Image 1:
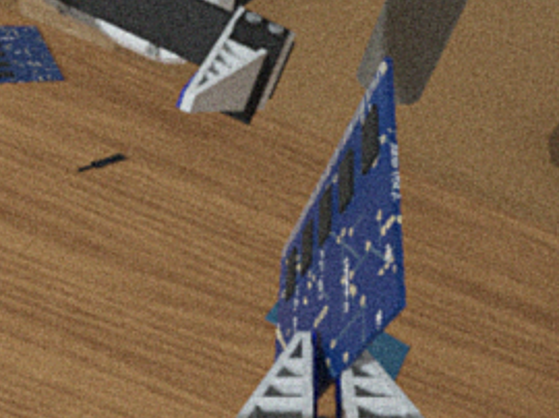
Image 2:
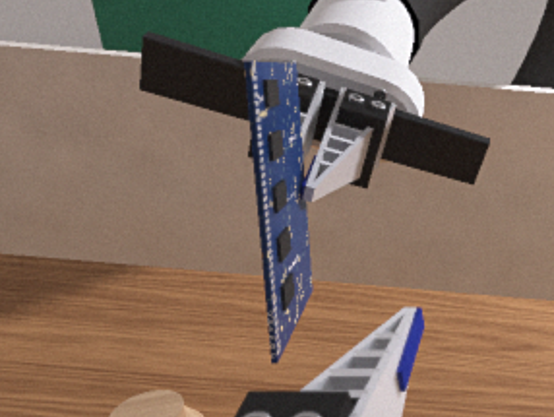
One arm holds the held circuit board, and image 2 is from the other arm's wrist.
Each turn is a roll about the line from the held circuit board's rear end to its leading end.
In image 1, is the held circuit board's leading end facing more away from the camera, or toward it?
away

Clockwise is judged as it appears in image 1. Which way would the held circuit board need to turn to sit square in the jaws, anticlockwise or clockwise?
anticlockwise
